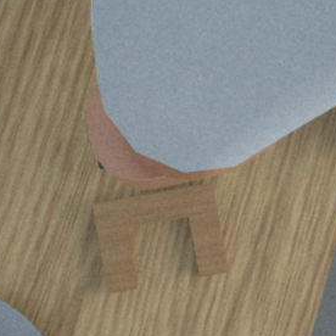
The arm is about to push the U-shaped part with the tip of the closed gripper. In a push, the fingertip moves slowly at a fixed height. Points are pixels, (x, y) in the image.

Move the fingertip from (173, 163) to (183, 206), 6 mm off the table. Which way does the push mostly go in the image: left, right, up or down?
down

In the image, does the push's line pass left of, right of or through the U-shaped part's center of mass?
Right of it

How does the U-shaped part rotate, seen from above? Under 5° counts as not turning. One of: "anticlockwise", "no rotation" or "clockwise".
clockwise
